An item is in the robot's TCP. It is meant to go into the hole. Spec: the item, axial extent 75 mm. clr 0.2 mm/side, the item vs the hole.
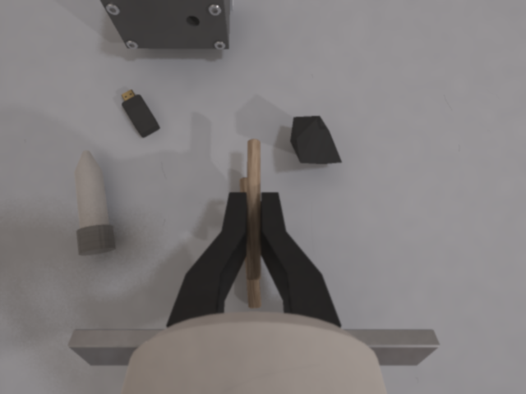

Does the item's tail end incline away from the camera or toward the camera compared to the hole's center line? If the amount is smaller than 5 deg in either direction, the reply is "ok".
ok

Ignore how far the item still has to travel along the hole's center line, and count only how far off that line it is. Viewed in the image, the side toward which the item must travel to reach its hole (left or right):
Left

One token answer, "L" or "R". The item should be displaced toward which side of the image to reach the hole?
L

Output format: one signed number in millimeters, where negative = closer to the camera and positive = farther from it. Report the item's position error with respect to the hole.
7

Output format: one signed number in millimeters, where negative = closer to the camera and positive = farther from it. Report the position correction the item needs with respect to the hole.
-7
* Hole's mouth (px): (192, 21)
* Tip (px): (253, 141)
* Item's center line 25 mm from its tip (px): (253, 183)
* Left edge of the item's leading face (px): (248, 140)
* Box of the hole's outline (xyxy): [186, 15, 199, 26]
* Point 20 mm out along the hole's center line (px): (191, 50)
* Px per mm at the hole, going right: 1.8
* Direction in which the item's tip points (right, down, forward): [0.00, -0.97, 0.23]
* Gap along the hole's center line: 70 mm
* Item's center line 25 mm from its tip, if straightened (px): (253, 183)
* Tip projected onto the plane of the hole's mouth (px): (253, 36)
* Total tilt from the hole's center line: 0 deg
